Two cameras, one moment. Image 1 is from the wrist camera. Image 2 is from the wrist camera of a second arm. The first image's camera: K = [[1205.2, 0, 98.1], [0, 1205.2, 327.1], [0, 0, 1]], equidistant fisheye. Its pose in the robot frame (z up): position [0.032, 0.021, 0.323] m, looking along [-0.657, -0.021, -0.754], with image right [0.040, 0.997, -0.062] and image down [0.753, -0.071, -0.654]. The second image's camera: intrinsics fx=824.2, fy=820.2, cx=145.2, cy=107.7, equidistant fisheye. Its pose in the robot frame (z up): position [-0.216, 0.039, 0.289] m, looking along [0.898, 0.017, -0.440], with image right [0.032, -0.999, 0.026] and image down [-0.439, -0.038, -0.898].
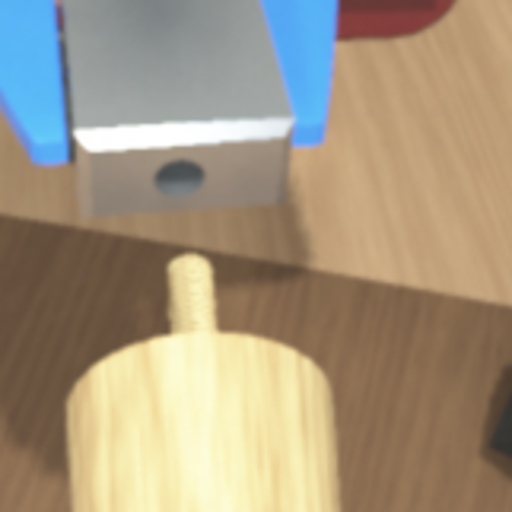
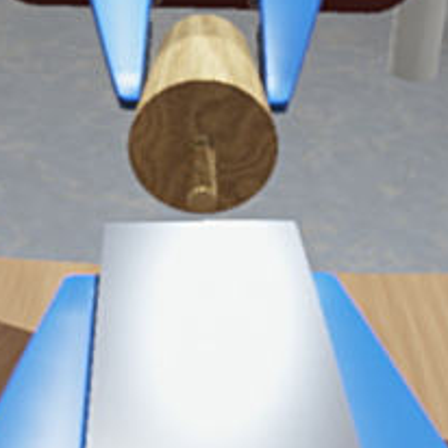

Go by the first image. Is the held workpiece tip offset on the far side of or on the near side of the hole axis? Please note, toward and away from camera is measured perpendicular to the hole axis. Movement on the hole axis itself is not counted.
near side
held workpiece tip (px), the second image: (202,202)
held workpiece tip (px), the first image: (189,269)
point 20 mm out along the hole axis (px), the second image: (197,203)
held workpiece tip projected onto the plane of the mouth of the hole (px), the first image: (174,173)
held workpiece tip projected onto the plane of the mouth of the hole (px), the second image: (208,255)
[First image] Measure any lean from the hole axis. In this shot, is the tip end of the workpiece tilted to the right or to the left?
It's tilted to the right.
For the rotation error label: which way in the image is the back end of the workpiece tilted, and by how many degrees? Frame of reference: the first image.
Left, 4°
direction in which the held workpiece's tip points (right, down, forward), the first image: [-0.01, -0.79, 0.62]
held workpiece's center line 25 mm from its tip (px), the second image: (203,146)
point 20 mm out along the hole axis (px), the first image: (196,281)
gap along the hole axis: 18.6 mm
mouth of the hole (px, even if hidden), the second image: (204,260)
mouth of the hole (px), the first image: (179,178)
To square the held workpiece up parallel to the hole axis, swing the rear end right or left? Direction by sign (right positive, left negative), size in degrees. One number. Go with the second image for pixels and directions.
-4
